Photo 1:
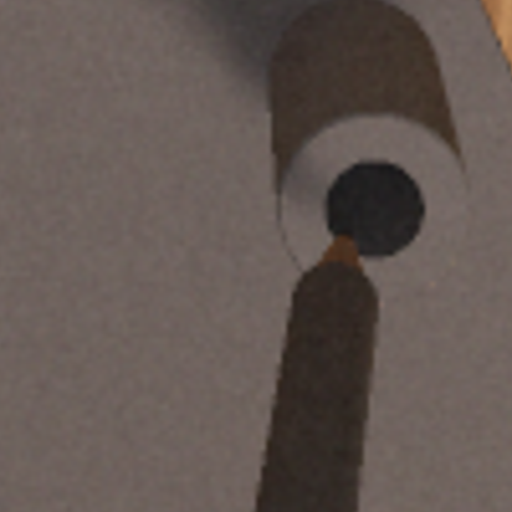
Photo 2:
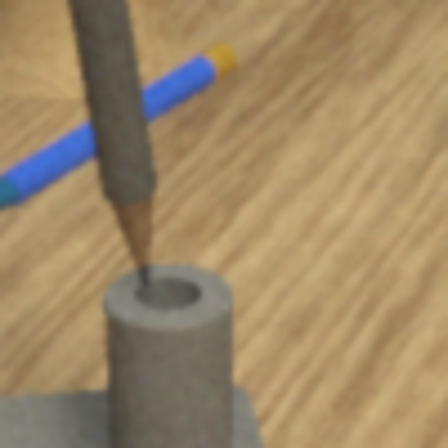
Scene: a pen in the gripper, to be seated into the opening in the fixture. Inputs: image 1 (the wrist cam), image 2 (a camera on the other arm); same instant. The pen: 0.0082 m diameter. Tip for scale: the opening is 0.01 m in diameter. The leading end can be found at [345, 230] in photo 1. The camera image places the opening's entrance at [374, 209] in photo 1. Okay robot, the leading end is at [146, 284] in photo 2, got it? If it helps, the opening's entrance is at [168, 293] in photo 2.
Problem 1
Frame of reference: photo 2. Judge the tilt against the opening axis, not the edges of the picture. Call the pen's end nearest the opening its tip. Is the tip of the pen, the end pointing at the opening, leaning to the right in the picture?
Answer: Yes

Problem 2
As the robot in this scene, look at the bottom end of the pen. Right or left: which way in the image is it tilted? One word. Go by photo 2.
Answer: right
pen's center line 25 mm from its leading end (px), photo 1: [329, 349]
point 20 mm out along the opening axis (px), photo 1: [387, 292]
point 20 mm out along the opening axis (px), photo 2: [164, 174]
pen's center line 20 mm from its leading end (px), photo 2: [125, 165]
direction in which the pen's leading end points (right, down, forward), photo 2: [0.18, 0.82, 0.54]
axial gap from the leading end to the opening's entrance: 1.9 mm
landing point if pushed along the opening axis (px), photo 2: [146, 295]
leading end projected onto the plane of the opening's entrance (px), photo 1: [344, 222]
